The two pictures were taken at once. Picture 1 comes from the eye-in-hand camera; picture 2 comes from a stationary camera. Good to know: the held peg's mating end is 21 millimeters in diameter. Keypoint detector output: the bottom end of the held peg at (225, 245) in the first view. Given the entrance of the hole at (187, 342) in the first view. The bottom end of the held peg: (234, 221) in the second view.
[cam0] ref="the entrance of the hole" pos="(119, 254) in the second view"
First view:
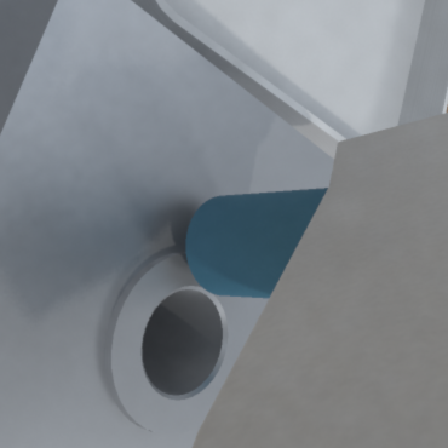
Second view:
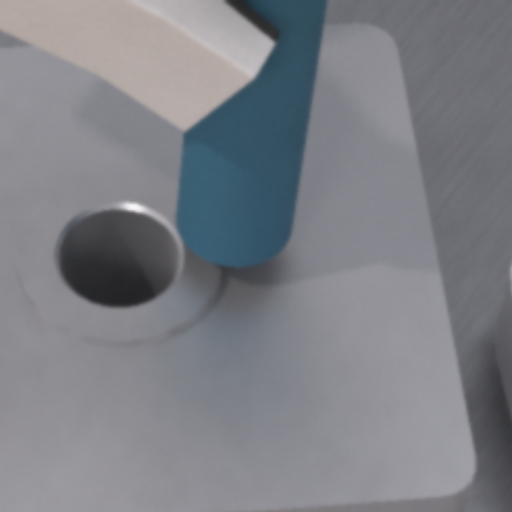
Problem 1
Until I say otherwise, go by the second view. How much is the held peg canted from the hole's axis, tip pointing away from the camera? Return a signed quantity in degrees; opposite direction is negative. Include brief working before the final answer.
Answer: If it were straight, the held peg would be seen about 37° from end-on
It's seen about 41° from end-on
Its tail end leans 41 - 37 = 4° away from the camera, so its tip points toward the camera
=> -4

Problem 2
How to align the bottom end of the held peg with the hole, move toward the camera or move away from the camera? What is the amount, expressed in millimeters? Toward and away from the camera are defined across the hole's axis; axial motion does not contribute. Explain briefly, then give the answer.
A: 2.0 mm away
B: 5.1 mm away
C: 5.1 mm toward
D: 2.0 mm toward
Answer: The second view: tip at (234, 221), hole at (119, 254)
The first view: tip at (225, 245), hole at (187, 342)
Let g be the gap along the axis, d the offset away from the second view's camera, and s the offset to the right in the second view
s ≈ 20.3 mm
In the second view it looks 6.2 mm out along the axis: 0.59 g + 0.8 d - 0.03 s = 6.2
In the first view it looks 3.3 mm out along the axis: 0.68 g - 0.71 d + 0.19 s = 3.3
Solving: g = 4.6 mm, d = 5.1 mm
=> C

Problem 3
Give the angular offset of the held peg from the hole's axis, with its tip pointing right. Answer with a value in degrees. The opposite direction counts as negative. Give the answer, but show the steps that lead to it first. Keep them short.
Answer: Tip at (234, 221)
30 mm back along its center line: (248, 103)
If it were straight, that would be at (243, 112)
The difference has a component of 5.2 px right
At about 5.95 px/mm, that's 5.2 / 5.95 = 0.9 mm
Its tail end leans asin(0.9 / 30) = 2° that way, so its tip points left
=> -2
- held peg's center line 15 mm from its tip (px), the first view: (277, 245)
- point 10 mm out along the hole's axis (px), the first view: (221, 349)
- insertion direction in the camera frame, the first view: [-0.79, -0.02, 0.61]
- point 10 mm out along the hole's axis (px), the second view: (119, 220)
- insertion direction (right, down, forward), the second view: [0.00, 0.47, 0.88]
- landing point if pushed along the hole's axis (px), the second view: (233, 236)
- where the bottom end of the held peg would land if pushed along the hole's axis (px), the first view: (210, 244)

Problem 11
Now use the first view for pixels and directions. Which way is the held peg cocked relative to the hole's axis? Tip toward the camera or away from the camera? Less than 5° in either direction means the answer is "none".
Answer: none

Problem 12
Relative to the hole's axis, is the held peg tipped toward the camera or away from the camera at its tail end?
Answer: toward
